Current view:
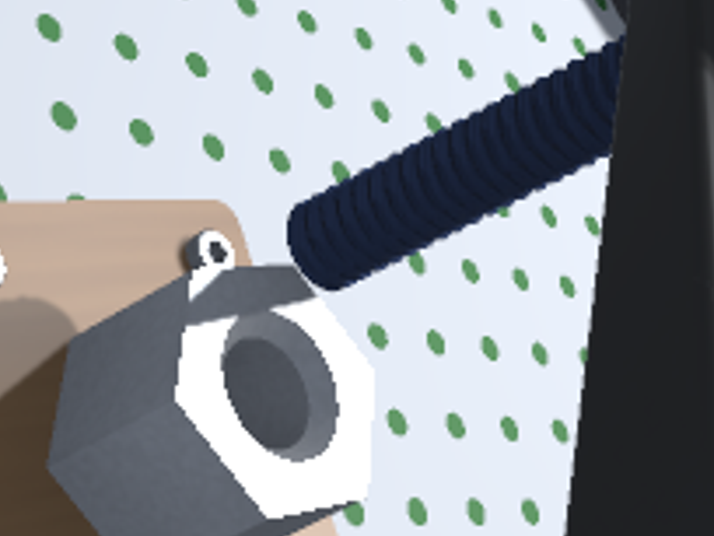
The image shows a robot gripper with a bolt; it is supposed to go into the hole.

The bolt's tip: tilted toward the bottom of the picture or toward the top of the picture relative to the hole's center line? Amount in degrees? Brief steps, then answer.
Tip at (317, 248)
20 mm back along its center line: (515, 146)
If it were straight, that would be at (509, 141)
The difference has a component of 7.0 px toward the bottom of the picture
At about 12.94 px/mm, that's 7.0 / 12.94 = 0.5 mm
Its back end leans asin(0.5 / 20) = 1° that way, so its tip points toward the top of the picture
=> Up, 1 degree
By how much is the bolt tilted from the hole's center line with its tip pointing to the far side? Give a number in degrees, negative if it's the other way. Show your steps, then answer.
If it were straight, the bolt would be seen about 54° from end-on
It's seen about 55° from end-on
Its back end leans 55 - 54 = 1° to the far side, so its tip points to the near side
=> -1
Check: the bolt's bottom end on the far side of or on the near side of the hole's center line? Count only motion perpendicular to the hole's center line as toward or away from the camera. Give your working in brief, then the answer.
Tip at (317, 248), hole at (281, 384)
Gap along the axis ≈ 1.3 mm
Pushed straight in, it lands at (305, 254)
Its miss has a component of 81.5 px to the far side
Scale that way ≈ 8.22 px/mm
Offset = 81.5 / 8.22 = 9.9 mm
=> Far side
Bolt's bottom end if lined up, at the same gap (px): (294, 378)
